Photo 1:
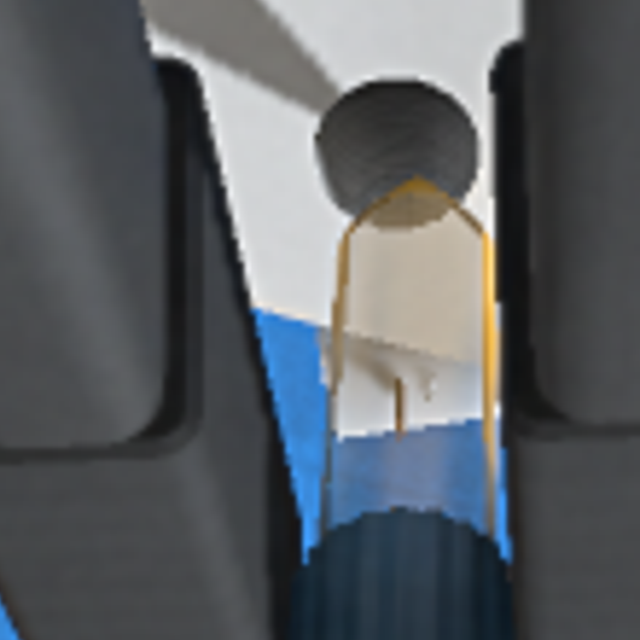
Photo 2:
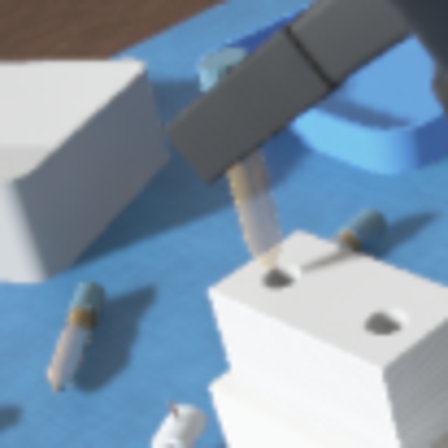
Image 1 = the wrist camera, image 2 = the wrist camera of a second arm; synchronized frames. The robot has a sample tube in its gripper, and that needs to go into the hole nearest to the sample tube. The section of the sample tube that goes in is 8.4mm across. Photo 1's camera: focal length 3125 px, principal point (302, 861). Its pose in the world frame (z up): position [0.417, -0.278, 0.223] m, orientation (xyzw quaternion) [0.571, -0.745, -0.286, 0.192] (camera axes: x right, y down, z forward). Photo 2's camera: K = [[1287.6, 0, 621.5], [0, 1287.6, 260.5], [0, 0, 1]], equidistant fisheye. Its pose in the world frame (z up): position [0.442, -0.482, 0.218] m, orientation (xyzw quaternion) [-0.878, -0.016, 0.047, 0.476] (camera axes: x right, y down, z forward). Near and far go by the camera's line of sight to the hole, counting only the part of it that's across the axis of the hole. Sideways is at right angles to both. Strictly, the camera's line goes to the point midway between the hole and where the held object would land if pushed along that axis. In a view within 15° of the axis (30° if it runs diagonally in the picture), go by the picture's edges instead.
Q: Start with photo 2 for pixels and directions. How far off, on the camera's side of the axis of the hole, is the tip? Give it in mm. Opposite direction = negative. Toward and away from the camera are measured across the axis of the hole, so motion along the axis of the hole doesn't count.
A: 0.3

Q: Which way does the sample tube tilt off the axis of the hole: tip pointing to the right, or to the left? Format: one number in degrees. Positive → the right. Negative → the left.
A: 0

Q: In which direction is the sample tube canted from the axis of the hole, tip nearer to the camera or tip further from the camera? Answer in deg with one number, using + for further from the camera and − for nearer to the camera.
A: 0
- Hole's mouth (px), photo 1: (396, 154)
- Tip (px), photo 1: (417, 195)
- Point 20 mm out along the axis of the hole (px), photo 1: (389, 343)
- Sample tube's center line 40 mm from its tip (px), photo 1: (405, 628)
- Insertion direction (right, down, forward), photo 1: [0.04, -0.65, 0.76]
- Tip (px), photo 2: (271, 269)
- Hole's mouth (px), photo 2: (280, 277)
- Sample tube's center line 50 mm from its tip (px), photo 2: (223, 64)
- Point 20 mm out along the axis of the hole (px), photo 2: (261, 200)
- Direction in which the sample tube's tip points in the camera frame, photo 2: [0.07, 0.84, 0.54]
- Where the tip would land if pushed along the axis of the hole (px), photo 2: (274, 279)
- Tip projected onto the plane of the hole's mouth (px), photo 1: (417, 171)

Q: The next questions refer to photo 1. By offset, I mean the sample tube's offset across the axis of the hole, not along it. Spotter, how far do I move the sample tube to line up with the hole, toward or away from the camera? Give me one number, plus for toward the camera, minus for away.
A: +0.9 mm
